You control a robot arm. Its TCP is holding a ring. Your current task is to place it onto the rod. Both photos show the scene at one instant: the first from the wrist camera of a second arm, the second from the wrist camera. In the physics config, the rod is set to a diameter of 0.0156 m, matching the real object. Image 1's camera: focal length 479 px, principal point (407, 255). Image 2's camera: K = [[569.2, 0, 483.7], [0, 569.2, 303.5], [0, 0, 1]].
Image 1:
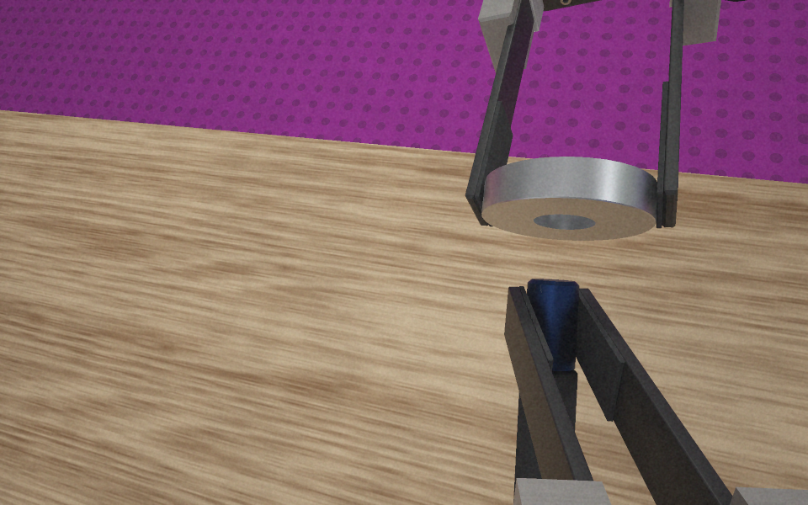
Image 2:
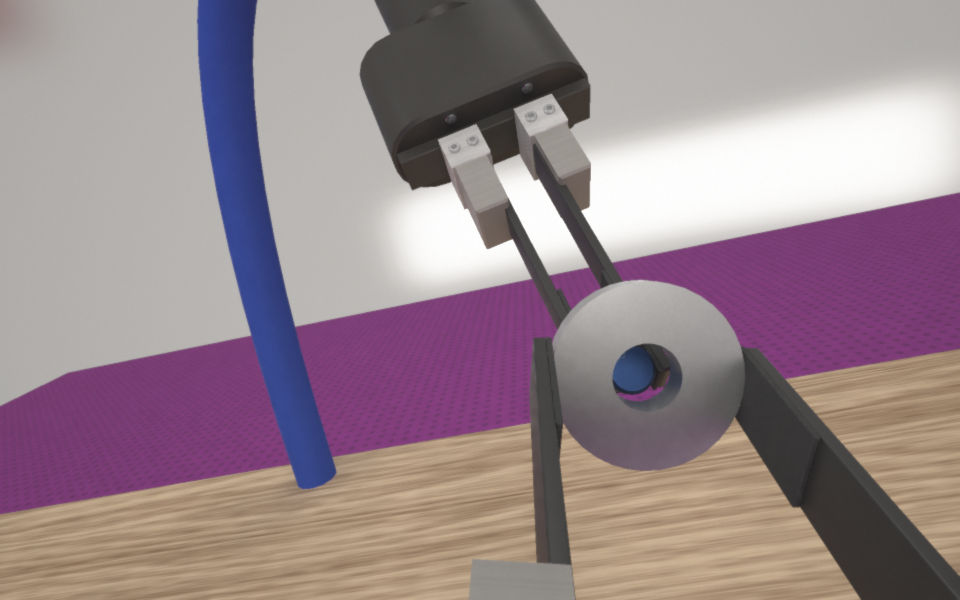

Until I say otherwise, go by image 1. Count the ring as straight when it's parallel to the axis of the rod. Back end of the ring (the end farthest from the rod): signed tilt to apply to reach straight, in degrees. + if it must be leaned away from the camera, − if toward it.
-11°
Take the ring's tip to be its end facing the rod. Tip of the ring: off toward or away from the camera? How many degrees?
Toward, 11°
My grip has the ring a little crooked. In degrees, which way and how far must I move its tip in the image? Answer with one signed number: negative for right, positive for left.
-2°
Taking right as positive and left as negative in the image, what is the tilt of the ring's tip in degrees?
-2°
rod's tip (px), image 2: (632, 370)
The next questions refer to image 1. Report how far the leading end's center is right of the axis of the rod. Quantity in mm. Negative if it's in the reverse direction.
+2.3
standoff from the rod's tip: 18.1 mm
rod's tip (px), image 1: (553, 280)
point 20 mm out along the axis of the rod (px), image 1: (556, 216)
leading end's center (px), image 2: (637, 369)
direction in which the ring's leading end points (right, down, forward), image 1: [-0.13, 0.98, -0.16]
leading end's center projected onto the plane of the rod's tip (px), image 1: (560, 280)
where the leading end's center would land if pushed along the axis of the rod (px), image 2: (624, 368)
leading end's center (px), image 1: (563, 222)
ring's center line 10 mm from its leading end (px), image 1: (566, 191)
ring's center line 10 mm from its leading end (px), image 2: (646, 376)
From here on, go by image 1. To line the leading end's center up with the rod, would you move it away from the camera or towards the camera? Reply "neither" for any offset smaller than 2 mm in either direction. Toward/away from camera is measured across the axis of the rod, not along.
neither
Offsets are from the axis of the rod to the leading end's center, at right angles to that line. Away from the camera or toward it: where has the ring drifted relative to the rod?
Toward it
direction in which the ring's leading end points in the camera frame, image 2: [0.04, -0.08, 1.00]
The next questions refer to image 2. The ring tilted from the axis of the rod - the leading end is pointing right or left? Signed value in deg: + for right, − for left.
0
